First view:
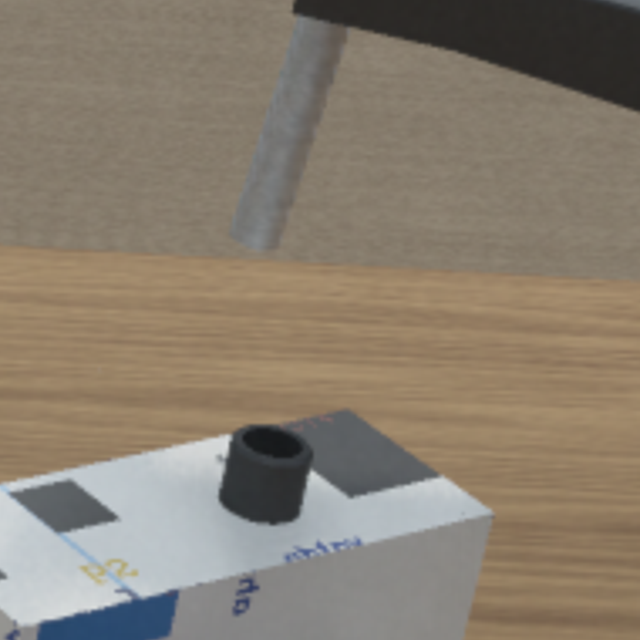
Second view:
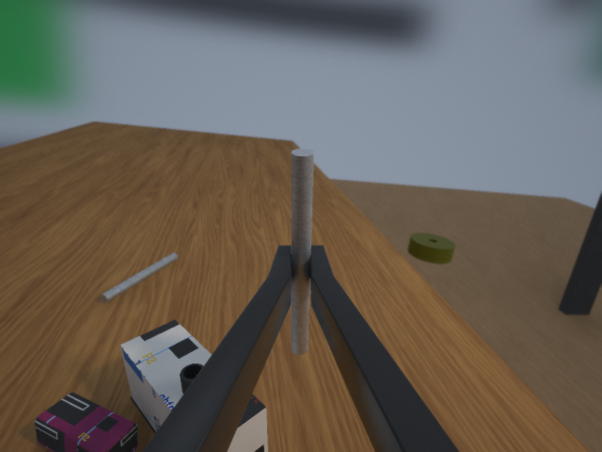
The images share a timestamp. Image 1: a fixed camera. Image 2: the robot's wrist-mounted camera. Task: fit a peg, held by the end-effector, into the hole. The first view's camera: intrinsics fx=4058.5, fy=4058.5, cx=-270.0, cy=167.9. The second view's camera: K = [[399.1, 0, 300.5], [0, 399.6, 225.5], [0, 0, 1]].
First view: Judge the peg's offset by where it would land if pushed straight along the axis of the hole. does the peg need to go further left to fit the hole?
no

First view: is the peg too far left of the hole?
yes

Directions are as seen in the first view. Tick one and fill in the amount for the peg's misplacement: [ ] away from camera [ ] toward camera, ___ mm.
Away from camera, 37.7 mm

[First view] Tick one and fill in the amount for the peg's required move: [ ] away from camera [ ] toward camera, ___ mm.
Toward camera, 37.7 mm

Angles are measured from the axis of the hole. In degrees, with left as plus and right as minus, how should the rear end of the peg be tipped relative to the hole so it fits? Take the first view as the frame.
+6°

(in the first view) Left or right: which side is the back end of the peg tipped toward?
Right
